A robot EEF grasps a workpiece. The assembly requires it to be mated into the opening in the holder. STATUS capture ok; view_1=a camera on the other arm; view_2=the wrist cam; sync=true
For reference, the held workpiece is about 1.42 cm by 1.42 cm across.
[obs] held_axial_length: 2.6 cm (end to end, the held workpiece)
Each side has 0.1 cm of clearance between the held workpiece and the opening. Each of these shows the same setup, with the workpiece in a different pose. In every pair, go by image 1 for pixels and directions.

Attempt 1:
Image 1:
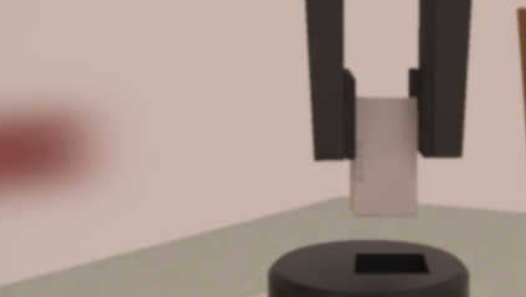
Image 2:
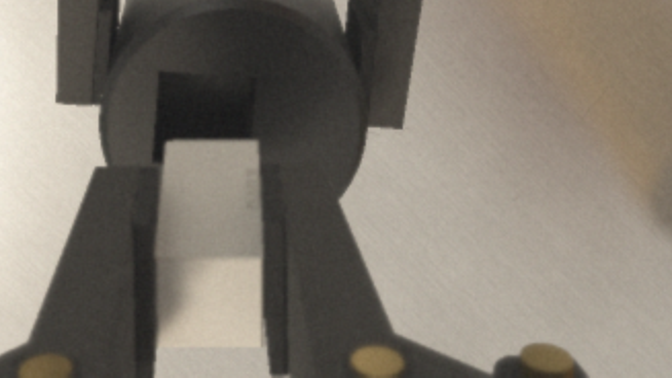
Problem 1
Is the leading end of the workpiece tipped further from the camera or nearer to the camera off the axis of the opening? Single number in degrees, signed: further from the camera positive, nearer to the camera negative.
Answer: -6
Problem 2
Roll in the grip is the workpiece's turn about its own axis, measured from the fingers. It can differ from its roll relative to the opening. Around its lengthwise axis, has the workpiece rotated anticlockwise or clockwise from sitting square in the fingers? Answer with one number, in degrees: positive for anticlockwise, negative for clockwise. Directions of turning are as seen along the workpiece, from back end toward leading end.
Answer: 0
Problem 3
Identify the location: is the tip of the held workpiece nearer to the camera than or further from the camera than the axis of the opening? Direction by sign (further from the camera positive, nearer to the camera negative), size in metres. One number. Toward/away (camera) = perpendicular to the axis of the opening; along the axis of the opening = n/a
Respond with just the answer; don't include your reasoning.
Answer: 0.0045
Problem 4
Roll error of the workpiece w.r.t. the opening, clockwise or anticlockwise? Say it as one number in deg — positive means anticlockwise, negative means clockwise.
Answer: 6
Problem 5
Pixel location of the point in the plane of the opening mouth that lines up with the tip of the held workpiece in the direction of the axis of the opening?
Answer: (382,257)
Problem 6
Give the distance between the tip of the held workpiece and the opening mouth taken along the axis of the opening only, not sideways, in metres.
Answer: 0.0103 m

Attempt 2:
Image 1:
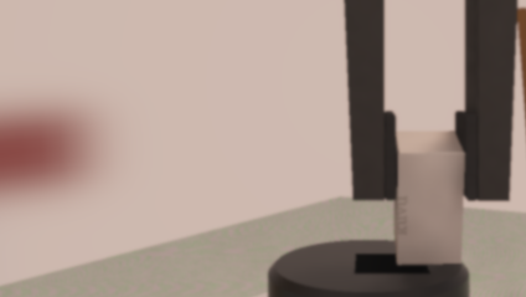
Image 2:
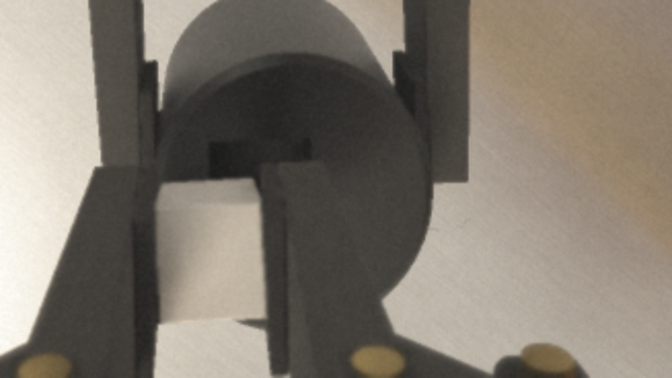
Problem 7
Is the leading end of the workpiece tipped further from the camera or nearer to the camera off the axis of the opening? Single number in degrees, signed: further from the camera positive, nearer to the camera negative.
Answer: 16
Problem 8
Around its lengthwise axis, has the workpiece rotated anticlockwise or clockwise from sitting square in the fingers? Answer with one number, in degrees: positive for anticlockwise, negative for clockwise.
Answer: 2
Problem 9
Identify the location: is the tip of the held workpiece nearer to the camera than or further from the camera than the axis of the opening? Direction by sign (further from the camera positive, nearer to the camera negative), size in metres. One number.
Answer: 0.0053
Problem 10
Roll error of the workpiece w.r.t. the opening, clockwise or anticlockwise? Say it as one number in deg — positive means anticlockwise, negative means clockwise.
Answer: 1
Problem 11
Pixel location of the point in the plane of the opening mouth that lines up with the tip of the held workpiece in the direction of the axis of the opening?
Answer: (426,257)
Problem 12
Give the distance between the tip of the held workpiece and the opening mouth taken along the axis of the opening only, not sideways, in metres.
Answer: 0.0020 m

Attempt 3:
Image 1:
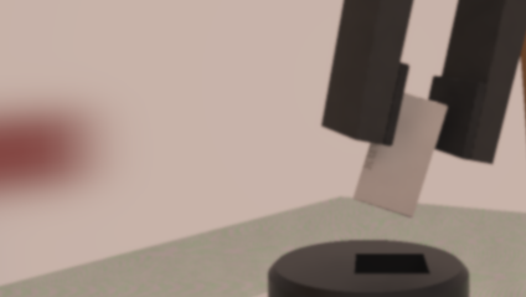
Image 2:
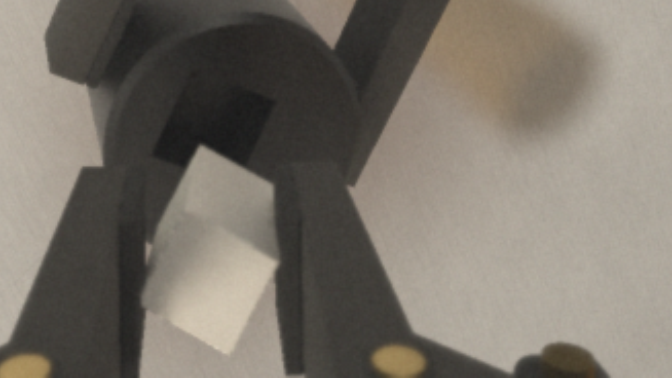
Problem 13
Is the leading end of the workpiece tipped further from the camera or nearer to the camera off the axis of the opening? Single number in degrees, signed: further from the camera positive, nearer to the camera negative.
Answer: 0
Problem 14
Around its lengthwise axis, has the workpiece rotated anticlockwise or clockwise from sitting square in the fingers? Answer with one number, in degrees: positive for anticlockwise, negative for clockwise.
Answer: -29
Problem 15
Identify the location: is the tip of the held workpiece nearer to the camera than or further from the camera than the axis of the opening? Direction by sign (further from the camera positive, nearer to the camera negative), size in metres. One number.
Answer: 0.0071
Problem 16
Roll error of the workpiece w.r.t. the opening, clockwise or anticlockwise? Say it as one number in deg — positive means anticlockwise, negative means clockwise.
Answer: -2
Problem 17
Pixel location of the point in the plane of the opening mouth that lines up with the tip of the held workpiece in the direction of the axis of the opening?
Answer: (383,254)
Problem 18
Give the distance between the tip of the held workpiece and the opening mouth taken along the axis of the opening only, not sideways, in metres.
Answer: 0.0122 m

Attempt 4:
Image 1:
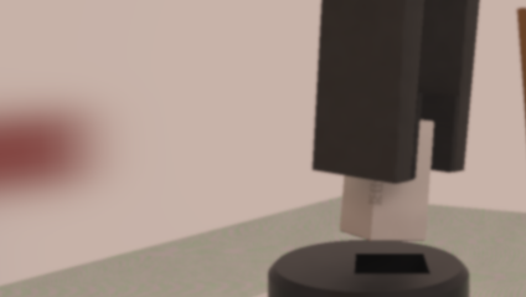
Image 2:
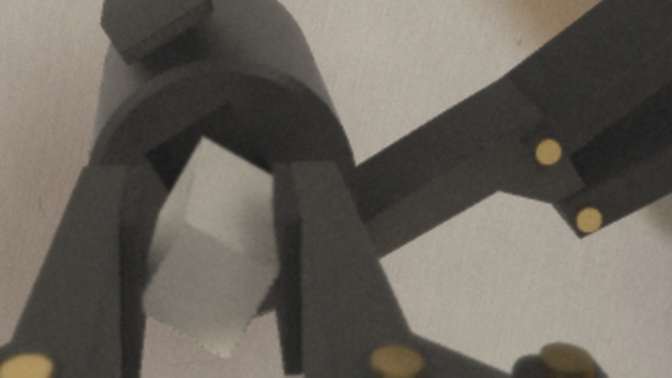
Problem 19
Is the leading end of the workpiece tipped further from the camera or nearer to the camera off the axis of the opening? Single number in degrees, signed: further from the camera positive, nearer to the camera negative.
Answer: -6
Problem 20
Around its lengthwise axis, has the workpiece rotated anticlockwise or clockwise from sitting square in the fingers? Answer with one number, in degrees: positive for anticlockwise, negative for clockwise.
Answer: -30
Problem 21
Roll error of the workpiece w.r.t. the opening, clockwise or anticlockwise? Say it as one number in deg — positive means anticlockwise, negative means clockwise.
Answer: 30
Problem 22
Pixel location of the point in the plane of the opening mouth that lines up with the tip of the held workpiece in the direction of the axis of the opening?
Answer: (381,263)
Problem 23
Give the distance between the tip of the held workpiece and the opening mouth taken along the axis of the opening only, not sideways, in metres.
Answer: 0.0061 m

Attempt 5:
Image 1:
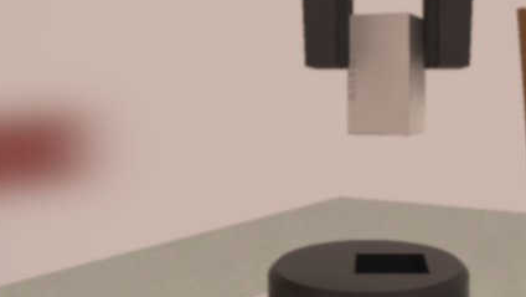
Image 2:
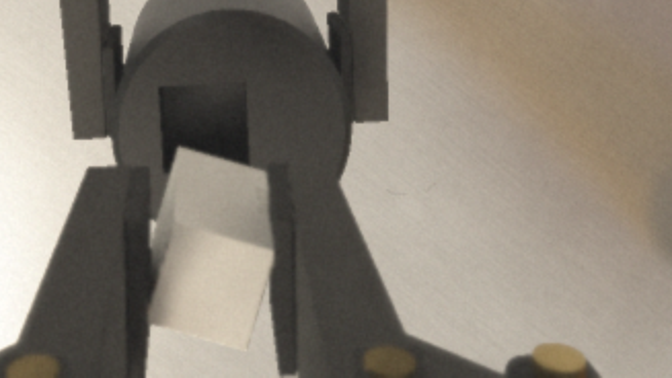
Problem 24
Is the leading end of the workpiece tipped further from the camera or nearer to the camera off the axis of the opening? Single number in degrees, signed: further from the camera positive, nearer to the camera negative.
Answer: 0
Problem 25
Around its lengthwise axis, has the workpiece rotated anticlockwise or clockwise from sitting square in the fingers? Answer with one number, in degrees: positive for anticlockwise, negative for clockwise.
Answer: -17
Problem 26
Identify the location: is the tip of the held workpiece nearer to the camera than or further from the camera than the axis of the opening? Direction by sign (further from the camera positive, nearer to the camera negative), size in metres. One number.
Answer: 0.0015
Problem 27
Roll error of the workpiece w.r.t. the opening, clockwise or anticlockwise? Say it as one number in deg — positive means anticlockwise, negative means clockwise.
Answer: -20
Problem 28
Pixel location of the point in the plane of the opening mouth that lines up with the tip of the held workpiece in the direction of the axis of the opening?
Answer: (387,261)
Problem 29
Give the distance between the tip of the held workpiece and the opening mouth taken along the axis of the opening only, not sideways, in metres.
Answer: 0.0291 m

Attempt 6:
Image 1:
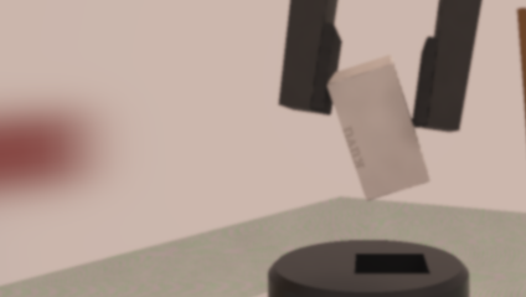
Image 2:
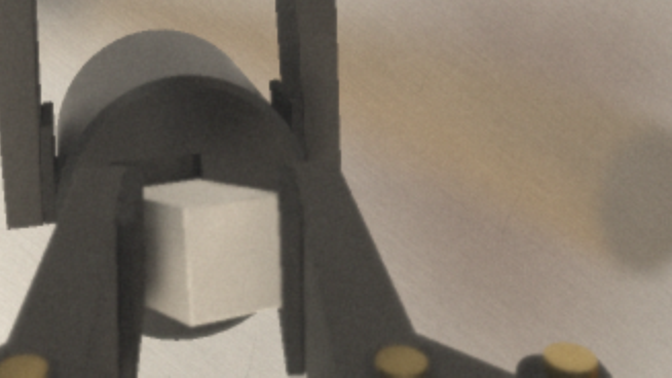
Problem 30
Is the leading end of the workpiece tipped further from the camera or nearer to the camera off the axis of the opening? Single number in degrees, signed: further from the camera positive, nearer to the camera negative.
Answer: 11
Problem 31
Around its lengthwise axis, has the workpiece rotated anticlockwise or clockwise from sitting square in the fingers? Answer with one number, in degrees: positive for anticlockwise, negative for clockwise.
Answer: 4
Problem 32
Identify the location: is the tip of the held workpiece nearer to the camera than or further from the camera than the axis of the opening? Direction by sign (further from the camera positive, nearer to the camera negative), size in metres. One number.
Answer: -0.0019
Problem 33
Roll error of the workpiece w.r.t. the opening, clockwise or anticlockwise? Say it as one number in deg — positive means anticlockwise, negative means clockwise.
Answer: -2
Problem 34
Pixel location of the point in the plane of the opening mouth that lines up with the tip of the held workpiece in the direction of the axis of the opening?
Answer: (397,265)
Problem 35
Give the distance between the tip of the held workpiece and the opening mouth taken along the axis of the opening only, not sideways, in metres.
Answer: 0.0188 m
